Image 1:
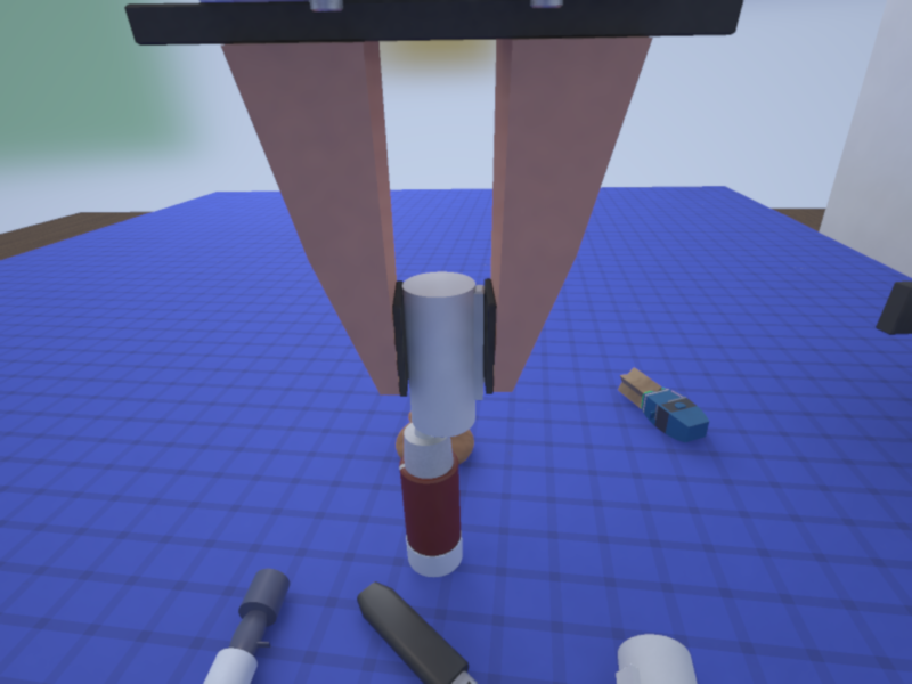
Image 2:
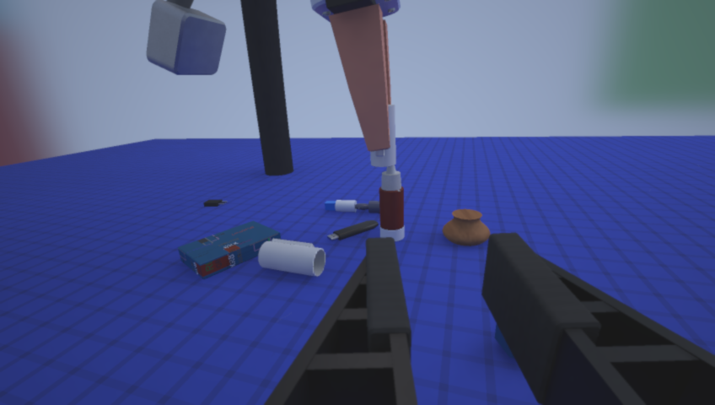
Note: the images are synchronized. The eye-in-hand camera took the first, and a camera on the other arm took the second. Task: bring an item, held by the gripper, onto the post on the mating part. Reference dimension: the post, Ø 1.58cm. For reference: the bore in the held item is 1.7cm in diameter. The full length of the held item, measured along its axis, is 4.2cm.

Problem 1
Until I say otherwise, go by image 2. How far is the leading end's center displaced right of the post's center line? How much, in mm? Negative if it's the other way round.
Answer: -6
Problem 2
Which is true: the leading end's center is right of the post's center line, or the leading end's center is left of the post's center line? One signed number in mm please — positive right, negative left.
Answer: -6
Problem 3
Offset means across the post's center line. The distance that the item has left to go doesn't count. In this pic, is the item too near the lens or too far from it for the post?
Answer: Too near
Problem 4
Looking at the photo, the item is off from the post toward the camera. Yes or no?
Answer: Yes
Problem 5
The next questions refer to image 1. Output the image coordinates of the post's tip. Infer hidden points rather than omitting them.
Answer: [425, 410]
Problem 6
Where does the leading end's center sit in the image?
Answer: [443, 418]
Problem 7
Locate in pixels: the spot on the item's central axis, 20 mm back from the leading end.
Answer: [441, 359]
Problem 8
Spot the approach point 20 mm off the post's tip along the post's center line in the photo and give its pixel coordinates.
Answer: [421, 352]
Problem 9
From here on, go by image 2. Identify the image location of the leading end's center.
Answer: [383, 164]
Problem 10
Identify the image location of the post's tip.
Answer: [390, 162]
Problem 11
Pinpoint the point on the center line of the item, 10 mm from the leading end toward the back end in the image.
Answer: [383, 150]
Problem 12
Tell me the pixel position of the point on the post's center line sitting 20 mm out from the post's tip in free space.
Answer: [390, 136]
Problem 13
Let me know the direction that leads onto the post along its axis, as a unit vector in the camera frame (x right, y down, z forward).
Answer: [0.05, 0.94, 0.33]
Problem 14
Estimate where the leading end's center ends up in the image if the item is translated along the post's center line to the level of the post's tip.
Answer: [383, 164]
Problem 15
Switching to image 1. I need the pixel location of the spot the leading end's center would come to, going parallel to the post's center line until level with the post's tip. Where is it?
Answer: [443, 419]
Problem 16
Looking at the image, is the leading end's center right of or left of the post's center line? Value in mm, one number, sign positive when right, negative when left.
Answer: 5
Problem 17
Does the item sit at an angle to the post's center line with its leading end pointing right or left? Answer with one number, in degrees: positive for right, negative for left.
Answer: -1
